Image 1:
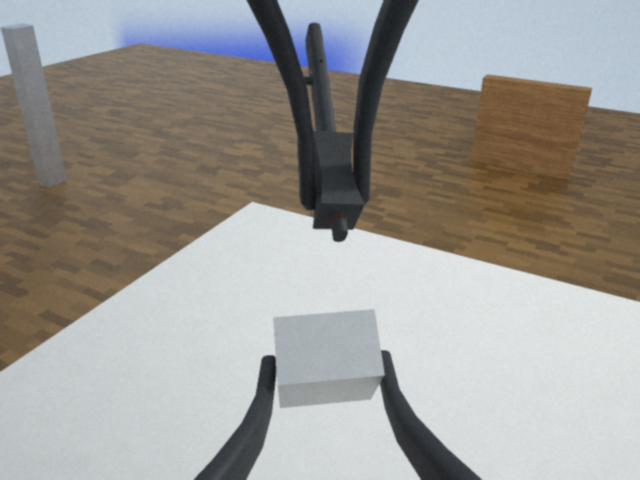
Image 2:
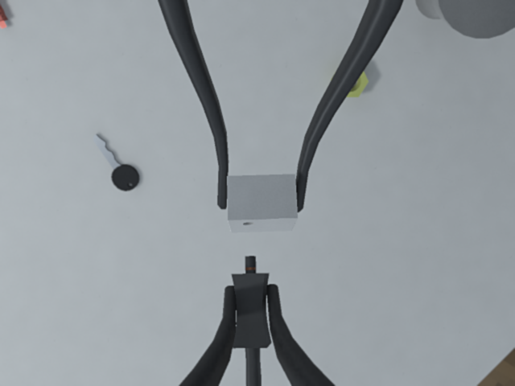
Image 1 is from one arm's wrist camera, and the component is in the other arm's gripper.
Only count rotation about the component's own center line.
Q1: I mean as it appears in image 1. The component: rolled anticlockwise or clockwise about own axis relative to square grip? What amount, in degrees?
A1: 9.5 degrees clockwise
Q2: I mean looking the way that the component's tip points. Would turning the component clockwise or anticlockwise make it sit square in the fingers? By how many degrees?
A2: 9.5 degrees clockwise
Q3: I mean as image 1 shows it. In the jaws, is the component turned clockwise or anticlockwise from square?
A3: clockwise
